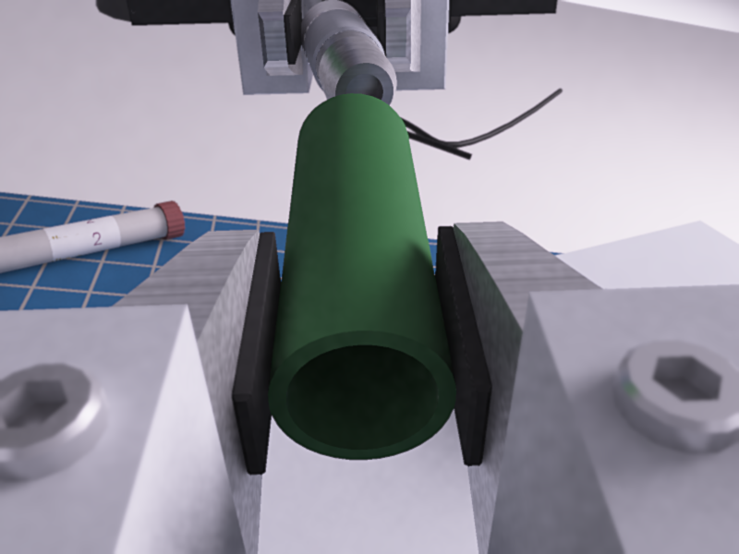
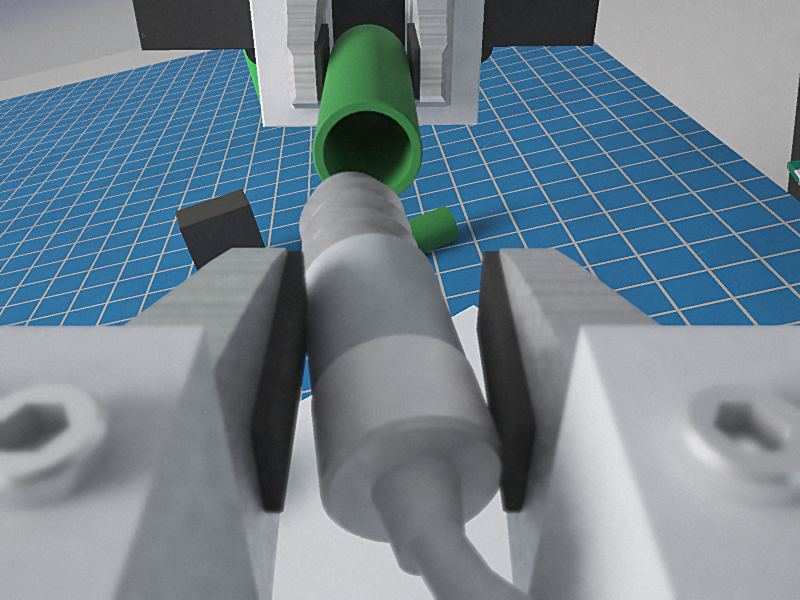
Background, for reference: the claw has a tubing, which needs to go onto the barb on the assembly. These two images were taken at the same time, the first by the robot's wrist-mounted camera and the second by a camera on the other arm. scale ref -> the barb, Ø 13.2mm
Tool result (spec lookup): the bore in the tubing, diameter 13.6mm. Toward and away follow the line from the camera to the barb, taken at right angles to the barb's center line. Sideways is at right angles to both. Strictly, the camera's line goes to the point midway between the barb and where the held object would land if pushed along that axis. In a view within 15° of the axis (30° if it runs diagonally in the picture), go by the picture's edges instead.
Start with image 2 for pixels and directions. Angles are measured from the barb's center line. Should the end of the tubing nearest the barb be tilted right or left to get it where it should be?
right

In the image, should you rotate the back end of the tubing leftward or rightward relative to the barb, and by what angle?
Leftward, 7°

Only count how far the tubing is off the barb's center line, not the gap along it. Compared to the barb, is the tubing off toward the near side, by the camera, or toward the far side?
Toward the far side, 3.0 mm.

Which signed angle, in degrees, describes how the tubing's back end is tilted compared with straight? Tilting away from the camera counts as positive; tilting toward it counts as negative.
+6°

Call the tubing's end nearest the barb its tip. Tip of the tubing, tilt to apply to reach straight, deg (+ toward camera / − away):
-6°
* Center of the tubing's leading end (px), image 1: (353, 146)
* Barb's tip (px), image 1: (364, 92)
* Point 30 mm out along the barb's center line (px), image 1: (401, 158)
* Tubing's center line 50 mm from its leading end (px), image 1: (362, 390)
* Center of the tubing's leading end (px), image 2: (367, 154)
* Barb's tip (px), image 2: (349, 208)
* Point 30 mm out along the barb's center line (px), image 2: (327, 117)
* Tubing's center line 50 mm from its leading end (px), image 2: (368, 67)
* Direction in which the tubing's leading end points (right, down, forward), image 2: [0.03, 0.54, -0.84]
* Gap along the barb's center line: 19.3 mm
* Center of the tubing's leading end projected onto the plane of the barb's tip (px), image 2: (388, 218)
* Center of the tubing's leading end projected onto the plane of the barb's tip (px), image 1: (336, 105)
